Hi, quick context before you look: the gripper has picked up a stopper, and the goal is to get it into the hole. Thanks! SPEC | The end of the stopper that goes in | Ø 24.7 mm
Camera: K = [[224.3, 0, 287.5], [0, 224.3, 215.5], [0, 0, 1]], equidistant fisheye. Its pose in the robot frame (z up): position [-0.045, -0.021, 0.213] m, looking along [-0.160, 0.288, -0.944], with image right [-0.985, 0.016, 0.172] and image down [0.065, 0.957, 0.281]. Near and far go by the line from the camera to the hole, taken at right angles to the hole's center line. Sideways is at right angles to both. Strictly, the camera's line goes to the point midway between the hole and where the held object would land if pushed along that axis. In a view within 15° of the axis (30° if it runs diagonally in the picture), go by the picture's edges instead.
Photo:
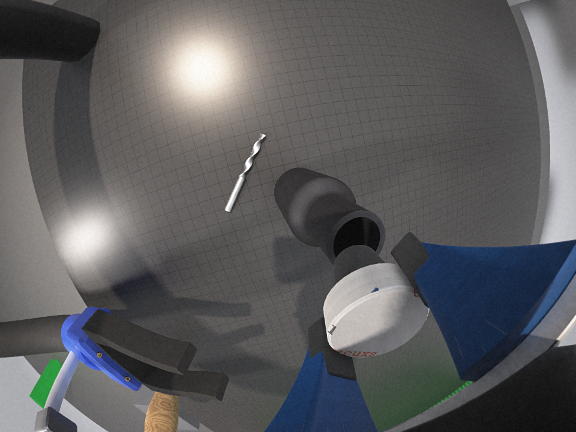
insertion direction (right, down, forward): [-0.17, -0.28, 0.94]
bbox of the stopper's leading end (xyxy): [333, 244, 377, 282]
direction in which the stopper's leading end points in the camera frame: [0.01, -0.38, 0.92]
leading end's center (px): [355, 264]

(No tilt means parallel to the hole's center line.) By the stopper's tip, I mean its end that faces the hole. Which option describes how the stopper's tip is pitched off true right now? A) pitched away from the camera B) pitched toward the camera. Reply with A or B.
A

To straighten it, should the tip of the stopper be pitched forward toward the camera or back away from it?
The tip should be pitched forward toward the camera.
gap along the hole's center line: 9 mm

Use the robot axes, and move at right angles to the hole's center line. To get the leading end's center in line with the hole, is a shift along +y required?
no

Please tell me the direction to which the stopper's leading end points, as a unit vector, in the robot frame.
[-0.18, -0.10, -0.98]
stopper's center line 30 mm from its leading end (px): [376, 314]
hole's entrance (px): [357, 242]

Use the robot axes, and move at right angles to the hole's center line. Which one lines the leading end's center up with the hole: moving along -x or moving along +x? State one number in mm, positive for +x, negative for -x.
-5
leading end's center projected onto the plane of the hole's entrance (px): [347, 255]

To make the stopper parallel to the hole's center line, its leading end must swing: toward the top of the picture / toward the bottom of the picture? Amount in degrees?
down, 12°

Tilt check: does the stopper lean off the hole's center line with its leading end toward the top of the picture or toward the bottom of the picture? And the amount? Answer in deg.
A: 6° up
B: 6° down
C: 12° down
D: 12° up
D

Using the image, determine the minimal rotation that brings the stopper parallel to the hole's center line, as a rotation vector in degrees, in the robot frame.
[6, -11, 0]
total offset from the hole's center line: 8 mm
